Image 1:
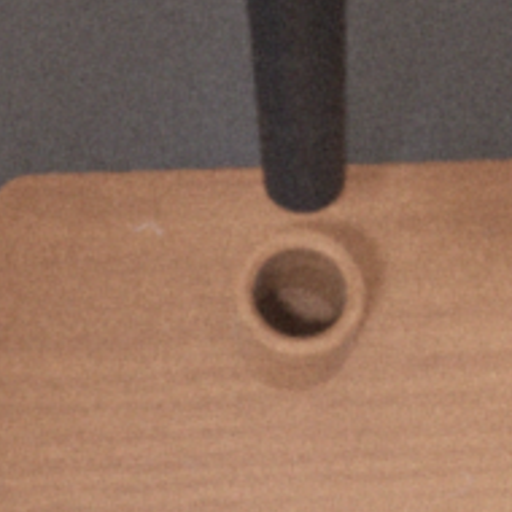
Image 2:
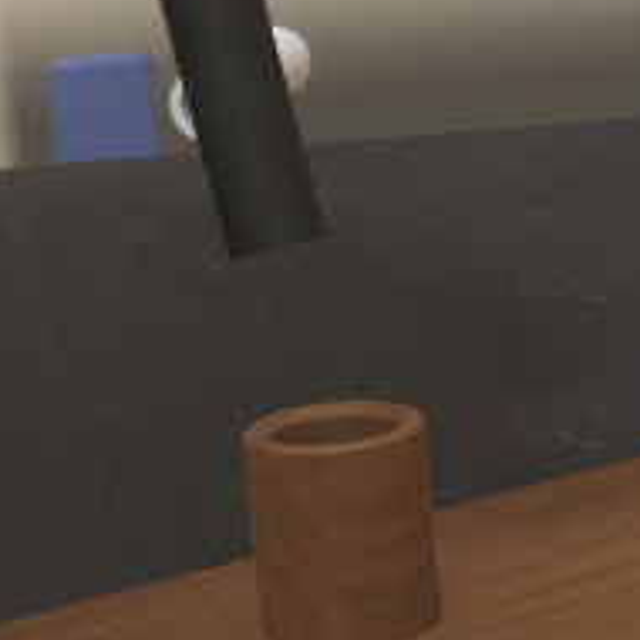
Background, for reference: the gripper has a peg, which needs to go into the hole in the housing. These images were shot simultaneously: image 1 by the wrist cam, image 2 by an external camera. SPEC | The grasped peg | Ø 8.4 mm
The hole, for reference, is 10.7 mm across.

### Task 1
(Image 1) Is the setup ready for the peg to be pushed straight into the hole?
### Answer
No. Swing the peg's tail end 7° right and 12° closer to the camera, pivoting on its bottom. Move the peg 1.4 mm right and 6.8 mm closer to the camera. Then push it straight in.
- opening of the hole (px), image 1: (300, 289)
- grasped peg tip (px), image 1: (304, 180)
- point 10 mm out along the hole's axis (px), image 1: (306, 257)
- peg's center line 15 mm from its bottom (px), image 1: (300, 78)
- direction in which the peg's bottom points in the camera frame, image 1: [0.03, 0.43, 0.90]
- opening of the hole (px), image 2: (333, 423)
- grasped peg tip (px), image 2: (277, 248)
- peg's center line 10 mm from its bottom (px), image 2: (246, 130)
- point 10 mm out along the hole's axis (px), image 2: (322, 303)
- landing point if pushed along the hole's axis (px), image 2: (293, 408)
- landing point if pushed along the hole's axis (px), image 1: (297, 230)
